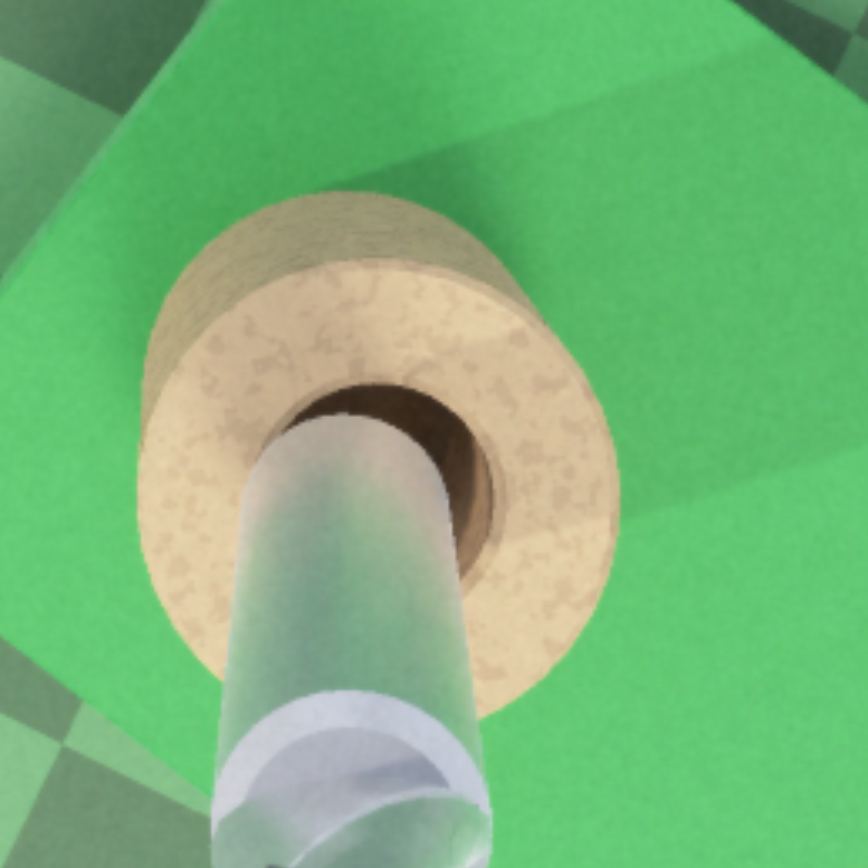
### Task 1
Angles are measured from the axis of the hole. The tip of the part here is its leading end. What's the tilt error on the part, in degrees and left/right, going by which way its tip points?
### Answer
3° right

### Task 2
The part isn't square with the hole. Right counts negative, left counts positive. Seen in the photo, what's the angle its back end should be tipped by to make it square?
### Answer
-3°

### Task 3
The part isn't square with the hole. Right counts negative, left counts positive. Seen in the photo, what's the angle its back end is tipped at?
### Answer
3°

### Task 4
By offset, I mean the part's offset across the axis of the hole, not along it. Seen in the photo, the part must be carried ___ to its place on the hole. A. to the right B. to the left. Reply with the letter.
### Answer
A

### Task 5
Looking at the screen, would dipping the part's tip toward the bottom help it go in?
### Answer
Yes

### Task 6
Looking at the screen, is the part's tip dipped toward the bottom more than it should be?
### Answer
No

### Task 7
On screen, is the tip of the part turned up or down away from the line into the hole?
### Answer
up
